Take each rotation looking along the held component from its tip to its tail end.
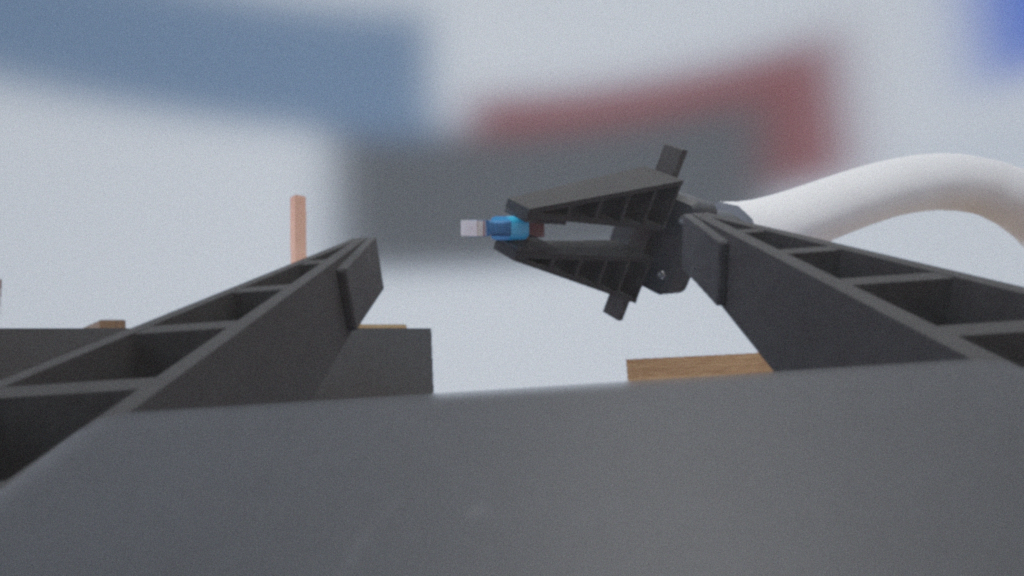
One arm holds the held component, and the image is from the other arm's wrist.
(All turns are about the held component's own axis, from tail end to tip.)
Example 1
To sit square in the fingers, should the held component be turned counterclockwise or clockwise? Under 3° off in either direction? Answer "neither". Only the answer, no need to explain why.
Clockwise
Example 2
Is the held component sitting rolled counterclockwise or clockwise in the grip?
Counterclockwise
